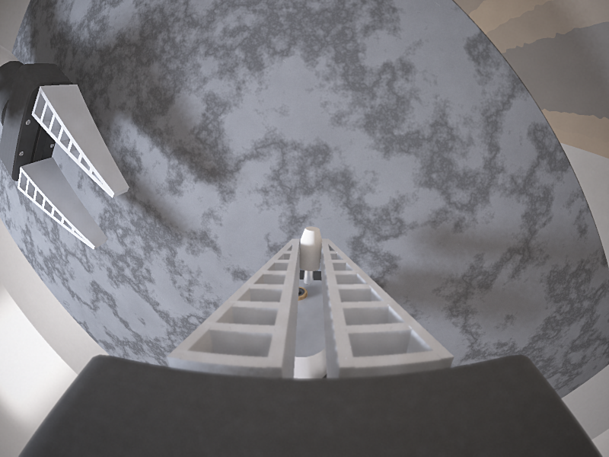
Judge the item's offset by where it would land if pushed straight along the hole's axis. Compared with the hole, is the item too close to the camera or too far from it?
Too far
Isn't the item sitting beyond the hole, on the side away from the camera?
Yes
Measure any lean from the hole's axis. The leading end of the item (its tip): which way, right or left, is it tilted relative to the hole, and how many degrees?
Left, 8°
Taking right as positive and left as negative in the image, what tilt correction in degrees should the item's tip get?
8°
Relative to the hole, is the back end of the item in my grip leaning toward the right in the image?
Yes
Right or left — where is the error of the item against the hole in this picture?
Right
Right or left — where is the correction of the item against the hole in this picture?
Left
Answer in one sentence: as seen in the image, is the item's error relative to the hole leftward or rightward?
Its error is rightward.
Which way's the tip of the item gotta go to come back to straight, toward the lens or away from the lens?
Away
